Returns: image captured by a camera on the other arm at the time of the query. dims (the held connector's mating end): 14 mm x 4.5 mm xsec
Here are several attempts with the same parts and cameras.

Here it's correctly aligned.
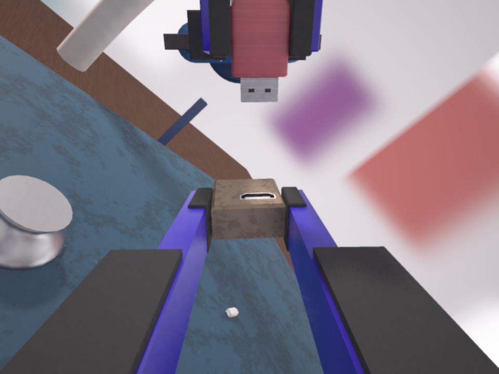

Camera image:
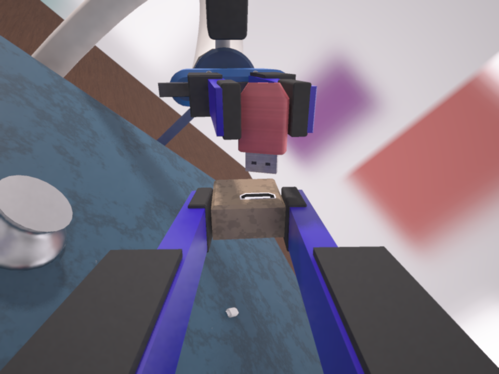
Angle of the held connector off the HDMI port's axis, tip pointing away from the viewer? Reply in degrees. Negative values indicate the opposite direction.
-3
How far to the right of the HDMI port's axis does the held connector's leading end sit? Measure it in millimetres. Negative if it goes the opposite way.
2
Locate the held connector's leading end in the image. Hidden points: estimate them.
[261, 171]
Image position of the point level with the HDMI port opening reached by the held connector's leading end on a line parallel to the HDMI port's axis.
[261, 191]
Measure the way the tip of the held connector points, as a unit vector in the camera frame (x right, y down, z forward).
[-0.01, 0.94, 0.35]
